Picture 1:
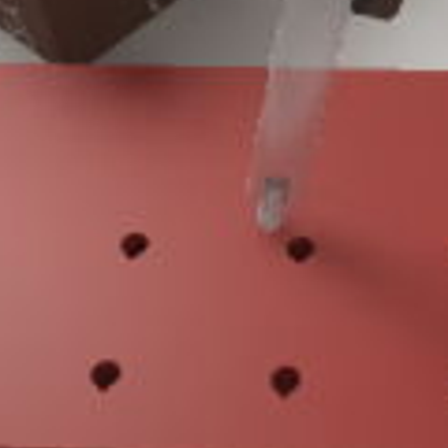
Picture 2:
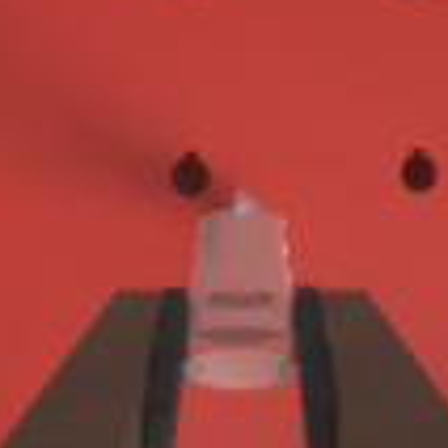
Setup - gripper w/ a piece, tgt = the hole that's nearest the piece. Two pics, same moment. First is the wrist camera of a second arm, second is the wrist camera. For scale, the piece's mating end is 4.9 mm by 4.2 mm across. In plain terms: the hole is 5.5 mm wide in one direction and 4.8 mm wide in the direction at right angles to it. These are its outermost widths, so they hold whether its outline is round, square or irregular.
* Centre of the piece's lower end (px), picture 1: (269, 221)
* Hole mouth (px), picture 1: (300, 248)
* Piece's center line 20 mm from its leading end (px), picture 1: (289, 130)
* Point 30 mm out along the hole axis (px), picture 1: (280, 133)
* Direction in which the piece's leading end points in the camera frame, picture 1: [-0.24, 0.69, 0.68]
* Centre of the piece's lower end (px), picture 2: (241, 214)
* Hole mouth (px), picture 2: (191, 176)
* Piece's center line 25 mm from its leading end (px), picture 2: (241, 260)
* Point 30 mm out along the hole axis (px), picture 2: (256, 157)
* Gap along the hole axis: 1.3 mm
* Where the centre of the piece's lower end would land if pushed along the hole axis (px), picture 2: (238, 214)
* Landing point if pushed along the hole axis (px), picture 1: (270, 225)

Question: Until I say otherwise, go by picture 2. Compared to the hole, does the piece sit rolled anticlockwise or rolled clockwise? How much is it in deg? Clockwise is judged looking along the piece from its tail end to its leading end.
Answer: 0°

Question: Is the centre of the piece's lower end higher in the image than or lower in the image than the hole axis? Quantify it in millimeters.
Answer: Lower, 4.4 mm

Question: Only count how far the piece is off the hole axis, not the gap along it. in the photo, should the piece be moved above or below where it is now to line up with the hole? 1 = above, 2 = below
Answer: 1

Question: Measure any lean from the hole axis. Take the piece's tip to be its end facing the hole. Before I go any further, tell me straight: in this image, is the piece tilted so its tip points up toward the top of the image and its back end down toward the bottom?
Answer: Yes

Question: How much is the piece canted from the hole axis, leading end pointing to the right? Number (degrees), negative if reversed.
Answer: +14

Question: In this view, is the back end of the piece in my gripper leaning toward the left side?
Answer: Yes

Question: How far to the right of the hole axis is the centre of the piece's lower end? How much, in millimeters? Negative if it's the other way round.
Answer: +5.8

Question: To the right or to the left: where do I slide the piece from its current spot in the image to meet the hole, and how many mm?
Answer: To the left, 5.8 mm

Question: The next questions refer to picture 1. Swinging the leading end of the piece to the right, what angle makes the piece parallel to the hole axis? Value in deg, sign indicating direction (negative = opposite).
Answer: +17

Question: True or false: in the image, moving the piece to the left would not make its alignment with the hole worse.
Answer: False

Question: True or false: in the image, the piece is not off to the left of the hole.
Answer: False
